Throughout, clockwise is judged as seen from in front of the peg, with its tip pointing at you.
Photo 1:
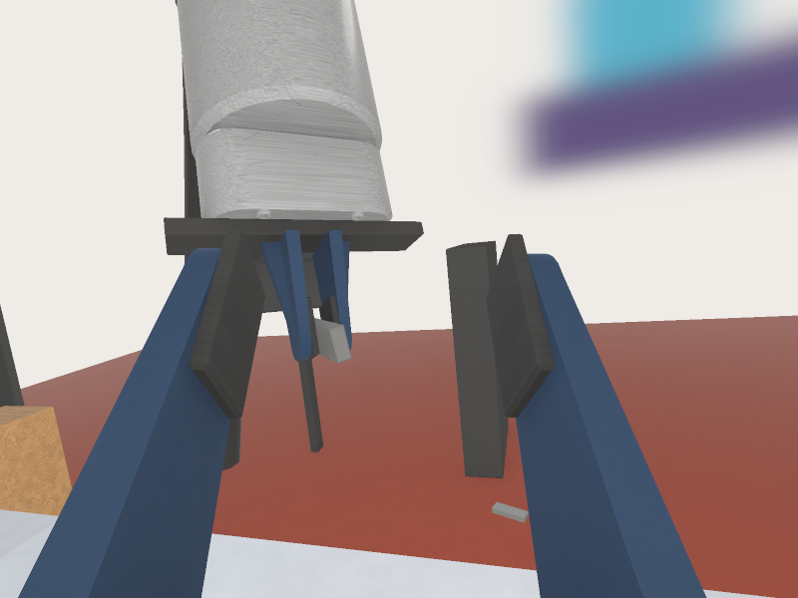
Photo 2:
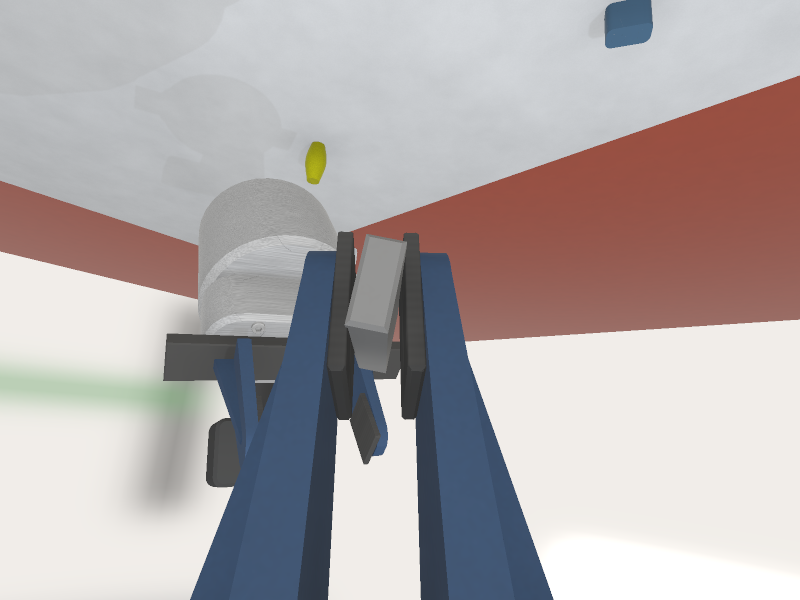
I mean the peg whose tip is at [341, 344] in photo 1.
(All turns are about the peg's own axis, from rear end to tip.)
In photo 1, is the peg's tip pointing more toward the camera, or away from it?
toward

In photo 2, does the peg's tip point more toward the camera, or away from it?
away

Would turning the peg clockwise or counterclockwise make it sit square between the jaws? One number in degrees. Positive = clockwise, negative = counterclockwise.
11
